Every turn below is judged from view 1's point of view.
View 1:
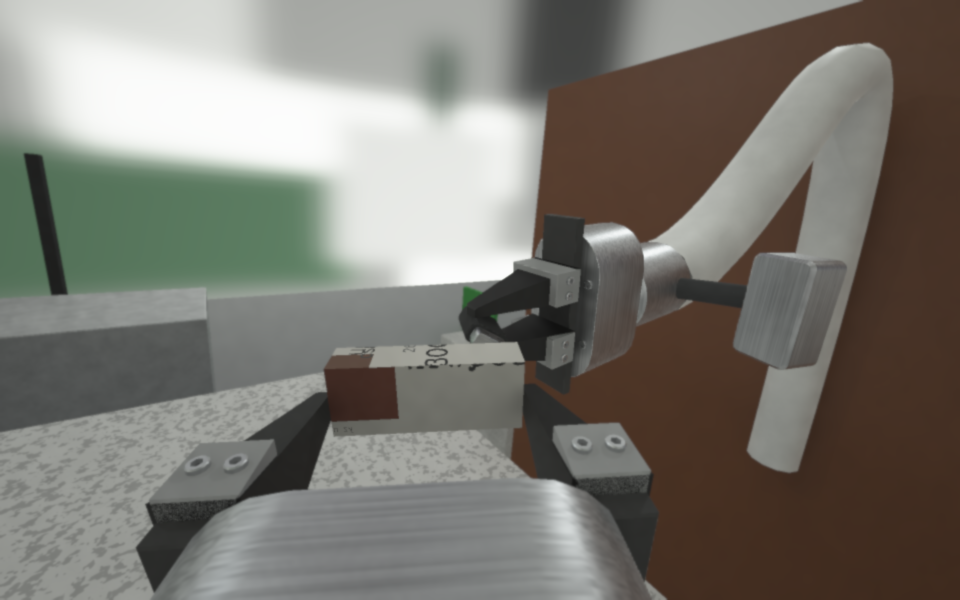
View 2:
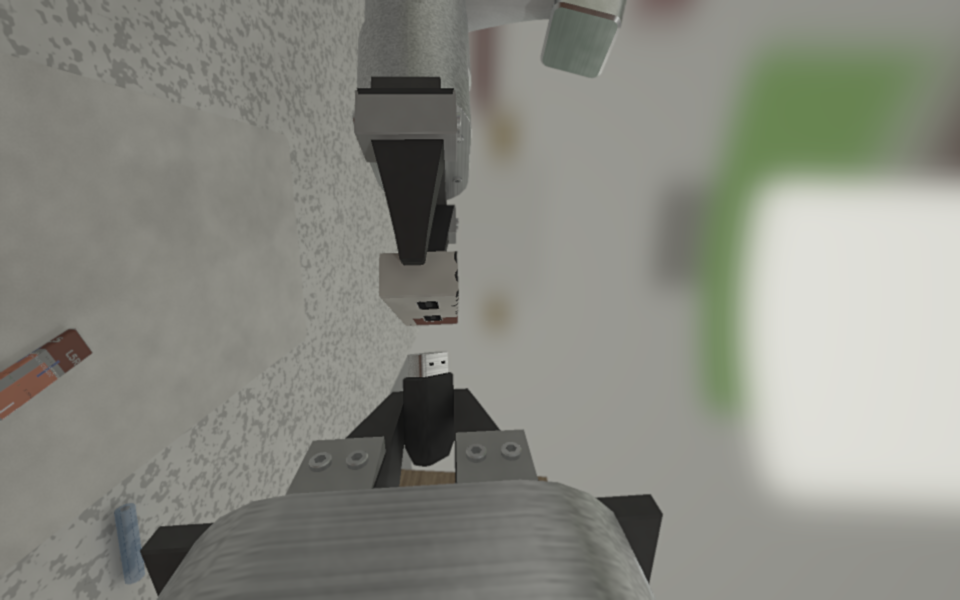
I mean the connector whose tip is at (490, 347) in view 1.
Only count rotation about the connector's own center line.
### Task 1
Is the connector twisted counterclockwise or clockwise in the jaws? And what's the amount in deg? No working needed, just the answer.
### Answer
Clockwise, 32°

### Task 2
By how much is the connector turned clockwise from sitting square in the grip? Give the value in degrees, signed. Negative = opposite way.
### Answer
32
